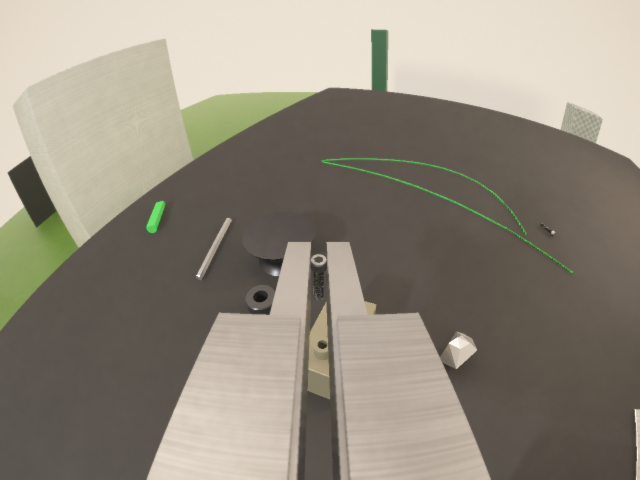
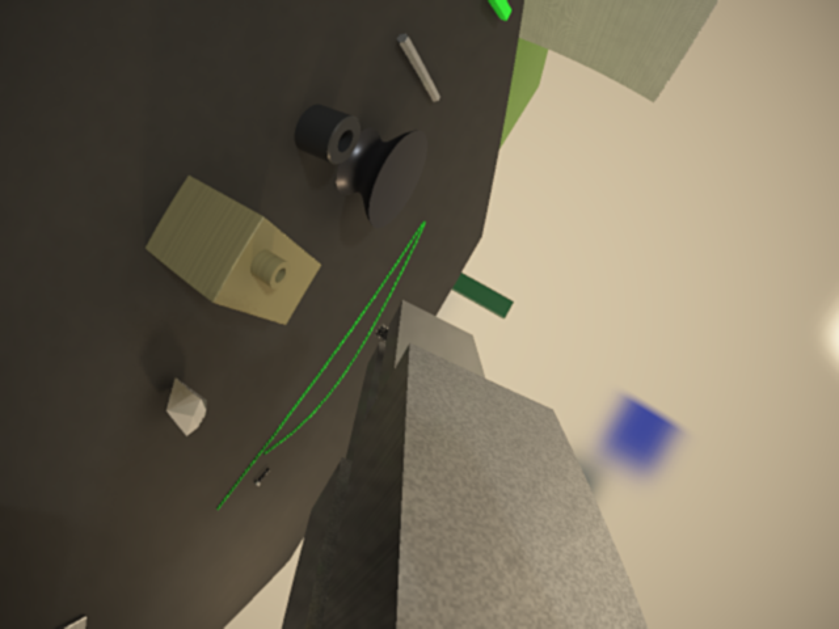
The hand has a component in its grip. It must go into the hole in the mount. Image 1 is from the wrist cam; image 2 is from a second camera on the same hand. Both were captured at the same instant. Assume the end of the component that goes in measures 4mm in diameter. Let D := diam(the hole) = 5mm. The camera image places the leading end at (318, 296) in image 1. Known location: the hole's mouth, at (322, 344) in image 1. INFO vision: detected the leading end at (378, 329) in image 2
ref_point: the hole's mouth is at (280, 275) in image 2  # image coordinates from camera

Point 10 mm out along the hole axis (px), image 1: (321, 334)
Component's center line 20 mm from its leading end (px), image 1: (318, 262)
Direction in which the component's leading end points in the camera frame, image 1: [0.00, 0.75, 0.66]
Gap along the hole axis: 34.2 mm
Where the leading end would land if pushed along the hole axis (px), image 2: (287, 274)
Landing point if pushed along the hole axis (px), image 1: (322, 338)
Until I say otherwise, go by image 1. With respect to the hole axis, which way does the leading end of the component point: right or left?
Left
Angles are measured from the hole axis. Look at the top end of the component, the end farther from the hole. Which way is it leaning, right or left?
Right
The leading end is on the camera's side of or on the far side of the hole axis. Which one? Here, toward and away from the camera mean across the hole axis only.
Far side
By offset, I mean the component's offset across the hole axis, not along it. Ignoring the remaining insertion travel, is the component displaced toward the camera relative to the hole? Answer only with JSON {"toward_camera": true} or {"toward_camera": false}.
{"toward_camera": false}
